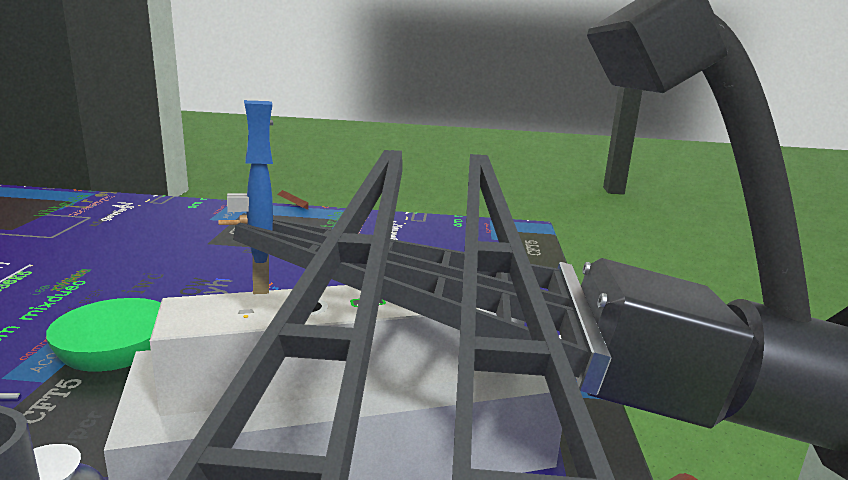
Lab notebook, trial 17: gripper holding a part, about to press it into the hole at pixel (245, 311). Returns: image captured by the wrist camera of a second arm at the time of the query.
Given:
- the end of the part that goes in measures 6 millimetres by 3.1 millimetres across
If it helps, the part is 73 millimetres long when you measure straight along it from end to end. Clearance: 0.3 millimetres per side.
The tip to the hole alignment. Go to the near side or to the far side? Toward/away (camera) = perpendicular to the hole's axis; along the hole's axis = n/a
Far side

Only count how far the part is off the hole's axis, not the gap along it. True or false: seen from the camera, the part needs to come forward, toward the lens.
False

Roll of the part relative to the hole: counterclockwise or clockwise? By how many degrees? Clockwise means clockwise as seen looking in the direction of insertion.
Can't tell exactly from this view: somewhere between 11° clockwise and 18° counterclockwise. A closer look or another angle would help.
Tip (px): (260, 292)
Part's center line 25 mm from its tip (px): (260, 231)
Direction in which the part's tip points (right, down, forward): [-0.08, 0.94, 0.34]

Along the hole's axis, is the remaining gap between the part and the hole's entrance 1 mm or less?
No
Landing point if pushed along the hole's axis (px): (262, 318)
